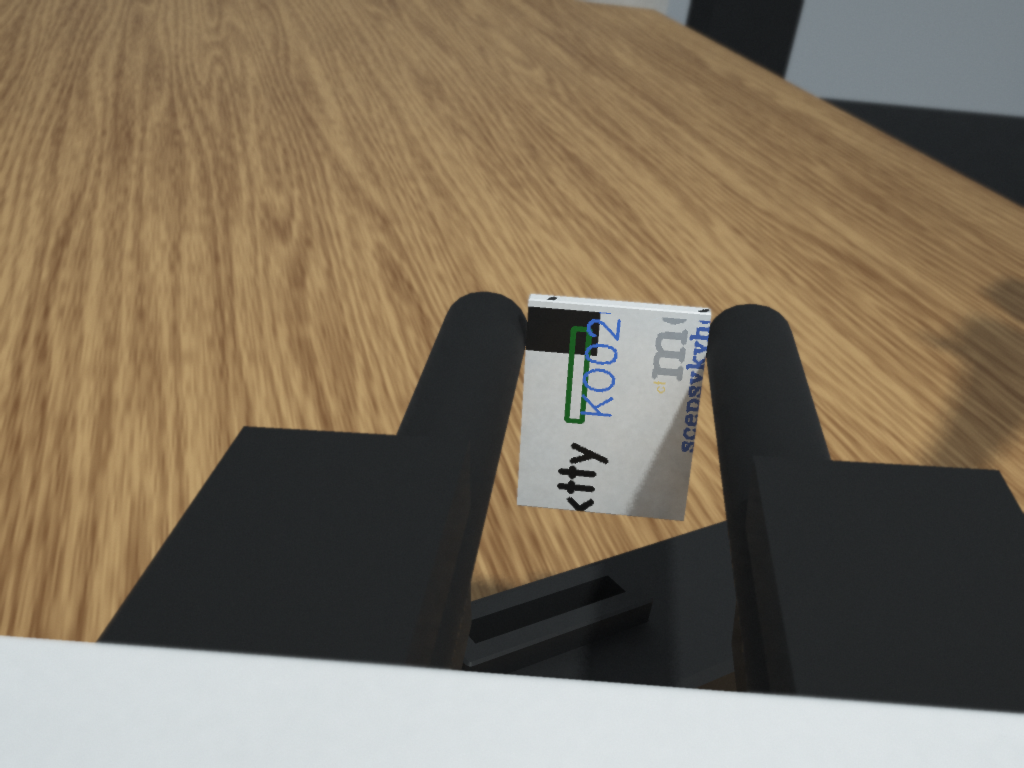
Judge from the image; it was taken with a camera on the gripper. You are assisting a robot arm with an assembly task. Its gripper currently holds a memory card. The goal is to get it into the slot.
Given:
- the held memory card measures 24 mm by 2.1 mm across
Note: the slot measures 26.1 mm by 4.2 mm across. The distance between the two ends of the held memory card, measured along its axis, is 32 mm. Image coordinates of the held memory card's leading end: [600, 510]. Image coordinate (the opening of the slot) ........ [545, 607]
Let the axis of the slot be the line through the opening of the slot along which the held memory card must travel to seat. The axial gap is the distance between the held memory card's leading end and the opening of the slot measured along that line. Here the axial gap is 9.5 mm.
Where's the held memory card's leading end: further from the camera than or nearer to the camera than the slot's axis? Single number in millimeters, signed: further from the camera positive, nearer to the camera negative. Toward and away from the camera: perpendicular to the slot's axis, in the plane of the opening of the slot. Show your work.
Bottom at [600, 510], slot at [545, 607]
Gap along the axis ≈ 9.5 mm
Pushed straight in, it lands at [588, 563]
Its miss has a component of 52.8 px further from the camera
Scale that way ≈ 4.19 px/mm
Offset = 52.8 / 4.19 = 12.6 mm
Answer: 12.6

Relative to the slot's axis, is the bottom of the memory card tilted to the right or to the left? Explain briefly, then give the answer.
Bottom at [600, 510]
30 mm back along its center line: [618, 317]
If it were straight, that would be at [641, 322]
The difference has a component of 23.2 px to the left
At about 7.57 px/mm, that's 23.2 / 7.57 = 3.1 mm
Its upper end leans asin(3.1 / 30) = 6° that way, so its bottom points to the right
Answer: right

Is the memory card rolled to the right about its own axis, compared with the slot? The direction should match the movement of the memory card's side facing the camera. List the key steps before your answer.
Across its bottom, its midline runs from [517, 502] to [683, 517]
Matched to the slot, that would run from [532, 533] to [662, 488]
So it's rolled about 41° to the left
Answer: no

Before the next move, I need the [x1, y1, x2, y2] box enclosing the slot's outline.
[458, 575, 626, 643]

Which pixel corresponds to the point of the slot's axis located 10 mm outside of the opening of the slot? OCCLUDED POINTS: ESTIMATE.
[557, 548]

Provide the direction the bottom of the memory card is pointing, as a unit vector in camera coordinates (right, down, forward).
[-0.05, 0.90, 0.43]

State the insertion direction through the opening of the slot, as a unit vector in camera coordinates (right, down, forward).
[-0.15, 0.88, 0.45]

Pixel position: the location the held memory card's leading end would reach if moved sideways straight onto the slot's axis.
[556, 552]
